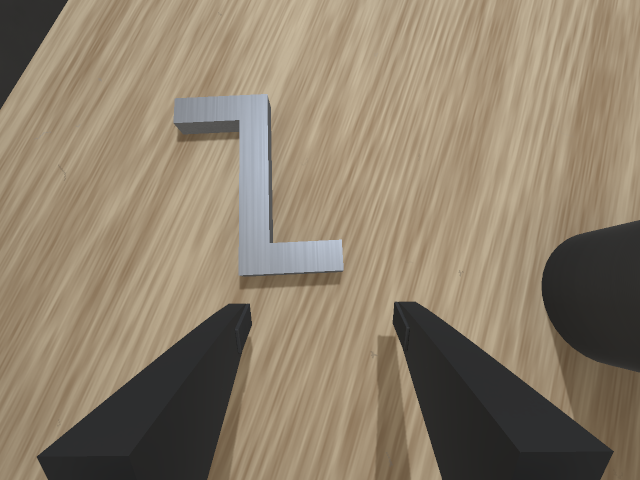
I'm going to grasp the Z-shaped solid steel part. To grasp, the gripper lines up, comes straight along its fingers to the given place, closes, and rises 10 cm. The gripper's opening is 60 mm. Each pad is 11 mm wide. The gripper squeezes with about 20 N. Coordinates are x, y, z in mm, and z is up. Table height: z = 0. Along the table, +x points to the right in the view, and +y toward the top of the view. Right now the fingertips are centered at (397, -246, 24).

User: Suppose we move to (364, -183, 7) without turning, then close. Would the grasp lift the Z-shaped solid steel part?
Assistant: Yes.
